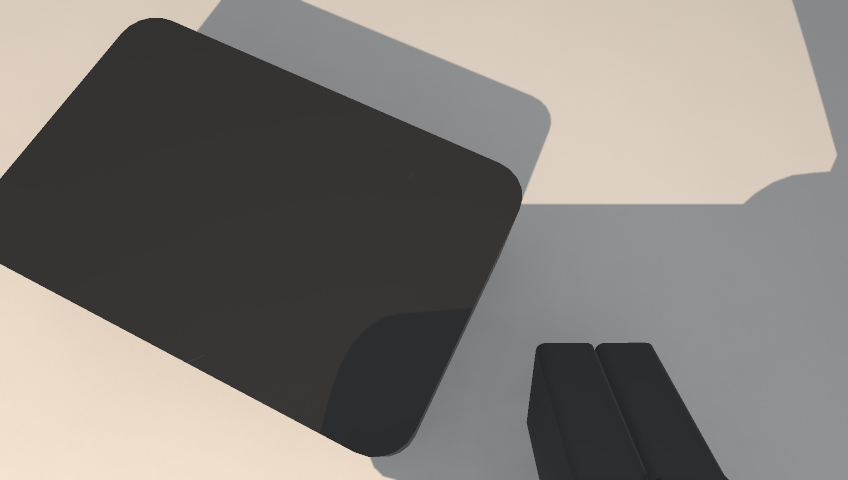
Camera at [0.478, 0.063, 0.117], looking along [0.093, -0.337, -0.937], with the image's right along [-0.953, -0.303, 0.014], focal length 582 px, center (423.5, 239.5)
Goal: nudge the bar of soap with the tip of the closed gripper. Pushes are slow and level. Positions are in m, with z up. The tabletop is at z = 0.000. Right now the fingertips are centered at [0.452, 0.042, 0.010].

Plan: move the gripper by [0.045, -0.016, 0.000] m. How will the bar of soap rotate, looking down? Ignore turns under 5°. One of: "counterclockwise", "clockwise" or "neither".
counterclockwise
